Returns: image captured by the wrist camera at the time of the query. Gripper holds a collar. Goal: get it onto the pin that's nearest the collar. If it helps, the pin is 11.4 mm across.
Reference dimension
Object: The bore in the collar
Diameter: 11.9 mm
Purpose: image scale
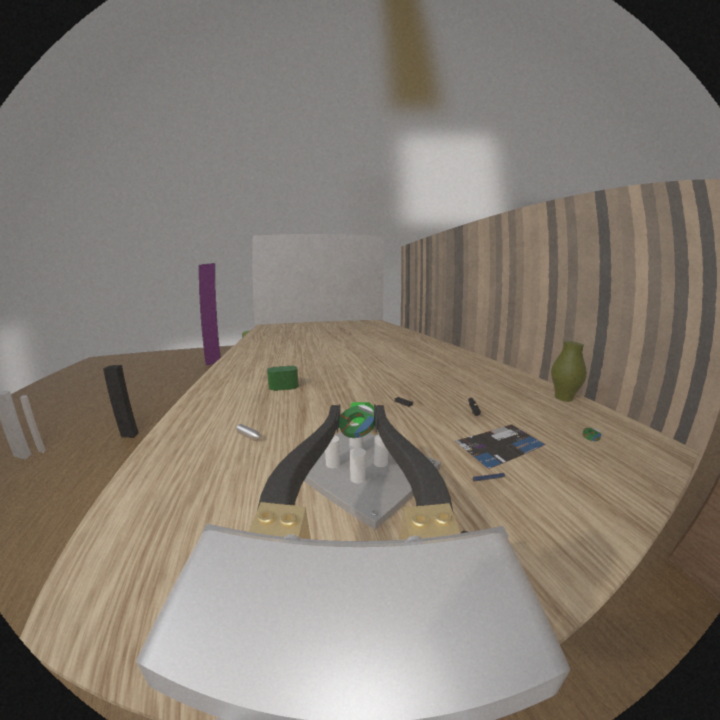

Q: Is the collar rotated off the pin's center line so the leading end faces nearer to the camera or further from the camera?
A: Further
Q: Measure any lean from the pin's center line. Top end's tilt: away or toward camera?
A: toward
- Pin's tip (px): (357, 452)
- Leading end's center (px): (357, 424)
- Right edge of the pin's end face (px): (365, 452)
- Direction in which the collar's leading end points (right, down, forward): [0.25, 0.79, 0.55]
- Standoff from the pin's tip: 23.0 mm
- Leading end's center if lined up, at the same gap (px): (357, 424)
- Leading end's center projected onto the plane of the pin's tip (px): (357, 452)
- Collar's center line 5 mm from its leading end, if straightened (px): (357, 417)
